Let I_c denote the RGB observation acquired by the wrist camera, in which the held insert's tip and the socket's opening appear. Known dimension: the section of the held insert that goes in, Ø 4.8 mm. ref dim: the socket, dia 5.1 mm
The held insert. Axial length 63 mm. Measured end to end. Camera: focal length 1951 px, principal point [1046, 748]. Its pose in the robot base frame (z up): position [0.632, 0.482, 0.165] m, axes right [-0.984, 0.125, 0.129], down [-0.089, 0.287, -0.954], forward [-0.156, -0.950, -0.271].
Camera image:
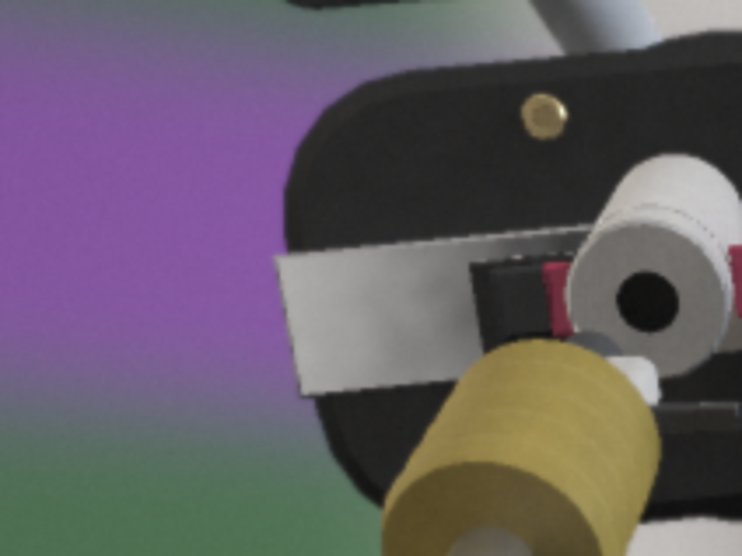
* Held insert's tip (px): [592, 360]
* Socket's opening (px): [647, 302]
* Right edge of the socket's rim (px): [679, 301]
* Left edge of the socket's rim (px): [616, 303]
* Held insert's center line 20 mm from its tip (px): [538, 471]
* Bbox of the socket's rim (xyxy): [616, 271, 679, 333]
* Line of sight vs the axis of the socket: 13°
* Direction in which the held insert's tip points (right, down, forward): [-0.02, -0.53, 0.85]
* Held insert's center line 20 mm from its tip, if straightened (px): [560, 431]
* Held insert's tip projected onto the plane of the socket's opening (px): [615, 310]
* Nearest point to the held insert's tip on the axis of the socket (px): [629, 351]

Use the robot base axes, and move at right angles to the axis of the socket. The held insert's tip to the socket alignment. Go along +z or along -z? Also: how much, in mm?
1 mm +z

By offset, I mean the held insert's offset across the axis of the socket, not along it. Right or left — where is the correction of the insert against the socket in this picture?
Right

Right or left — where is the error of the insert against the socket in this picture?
Left

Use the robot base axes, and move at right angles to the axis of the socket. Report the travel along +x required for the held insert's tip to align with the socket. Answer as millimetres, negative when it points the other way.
-3

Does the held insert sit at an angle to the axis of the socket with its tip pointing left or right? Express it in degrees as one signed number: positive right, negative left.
5

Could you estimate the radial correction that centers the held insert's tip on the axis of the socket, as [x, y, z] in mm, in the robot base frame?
[-2.6, 0.1, 1.0]

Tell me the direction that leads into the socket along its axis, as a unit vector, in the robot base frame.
[0.00, -0.99, 0.13]

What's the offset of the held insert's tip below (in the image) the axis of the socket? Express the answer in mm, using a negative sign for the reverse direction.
1

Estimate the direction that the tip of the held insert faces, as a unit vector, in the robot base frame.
[-0.07, -0.96, 0.27]

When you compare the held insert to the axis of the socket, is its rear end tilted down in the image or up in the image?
Down

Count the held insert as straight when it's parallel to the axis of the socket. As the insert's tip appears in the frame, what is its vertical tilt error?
Tip tilted up
